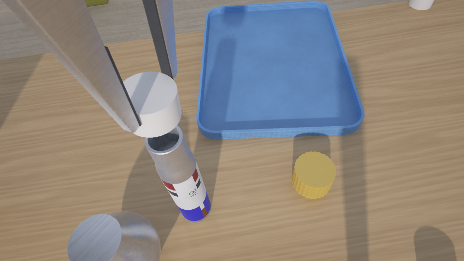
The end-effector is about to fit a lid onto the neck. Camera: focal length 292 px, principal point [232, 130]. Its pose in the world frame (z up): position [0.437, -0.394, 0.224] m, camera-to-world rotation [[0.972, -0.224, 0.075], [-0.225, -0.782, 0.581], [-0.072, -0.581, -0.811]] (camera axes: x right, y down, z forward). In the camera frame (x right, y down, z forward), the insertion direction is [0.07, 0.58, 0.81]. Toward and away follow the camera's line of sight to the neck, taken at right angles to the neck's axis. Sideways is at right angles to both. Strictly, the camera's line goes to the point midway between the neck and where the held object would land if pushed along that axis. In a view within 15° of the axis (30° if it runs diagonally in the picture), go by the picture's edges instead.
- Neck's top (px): [163, 137]
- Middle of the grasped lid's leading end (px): [153, 115]
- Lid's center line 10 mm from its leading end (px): [149, 100]
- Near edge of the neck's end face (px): [169, 151]
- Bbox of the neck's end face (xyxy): [145, 122, 182, 153]
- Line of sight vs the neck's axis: 38°
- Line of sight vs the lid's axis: 42°
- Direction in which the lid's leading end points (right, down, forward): [-0.02, 0.61, 0.79]
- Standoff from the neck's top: 19 mm
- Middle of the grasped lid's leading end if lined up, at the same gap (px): [152, 114]
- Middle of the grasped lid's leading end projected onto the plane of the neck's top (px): [164, 138]
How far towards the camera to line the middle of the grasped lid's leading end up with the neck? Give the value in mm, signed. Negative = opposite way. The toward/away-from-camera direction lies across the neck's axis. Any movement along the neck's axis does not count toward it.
-1
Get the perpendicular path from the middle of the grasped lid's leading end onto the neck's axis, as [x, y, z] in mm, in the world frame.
[-0.3, 0.8, 0.0]
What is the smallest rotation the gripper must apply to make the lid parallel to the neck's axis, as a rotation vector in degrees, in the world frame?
[1, -5, 0]
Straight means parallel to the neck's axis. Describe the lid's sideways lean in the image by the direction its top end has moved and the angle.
Right, 6°
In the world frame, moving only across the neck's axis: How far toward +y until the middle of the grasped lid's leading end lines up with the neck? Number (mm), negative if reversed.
+1
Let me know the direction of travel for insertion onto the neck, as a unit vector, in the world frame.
[0.00, 0.00, -1.00]
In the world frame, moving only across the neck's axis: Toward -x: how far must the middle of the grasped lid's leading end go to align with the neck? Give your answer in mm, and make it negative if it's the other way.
0
